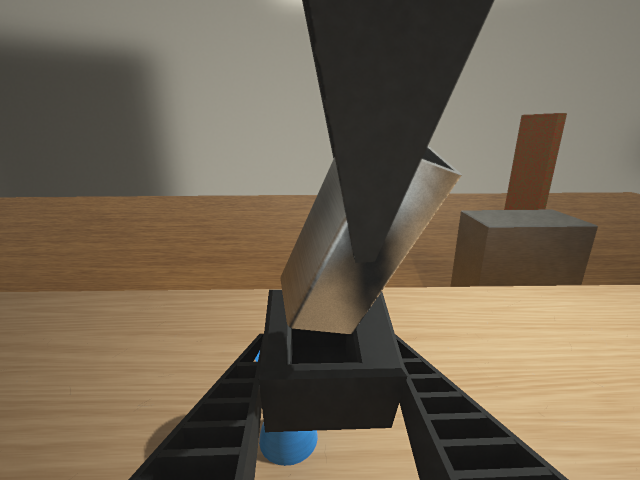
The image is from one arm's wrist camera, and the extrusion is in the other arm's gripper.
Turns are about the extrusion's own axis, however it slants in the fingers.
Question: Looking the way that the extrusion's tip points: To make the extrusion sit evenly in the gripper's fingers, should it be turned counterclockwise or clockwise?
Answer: clockwise
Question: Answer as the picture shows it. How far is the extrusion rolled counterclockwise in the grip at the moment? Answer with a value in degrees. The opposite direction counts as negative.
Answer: 9
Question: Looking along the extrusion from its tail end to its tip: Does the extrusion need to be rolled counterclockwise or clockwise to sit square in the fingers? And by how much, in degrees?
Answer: 9 degrees clockwise
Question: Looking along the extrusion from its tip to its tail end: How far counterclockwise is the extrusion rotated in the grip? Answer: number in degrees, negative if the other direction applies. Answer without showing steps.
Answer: -9
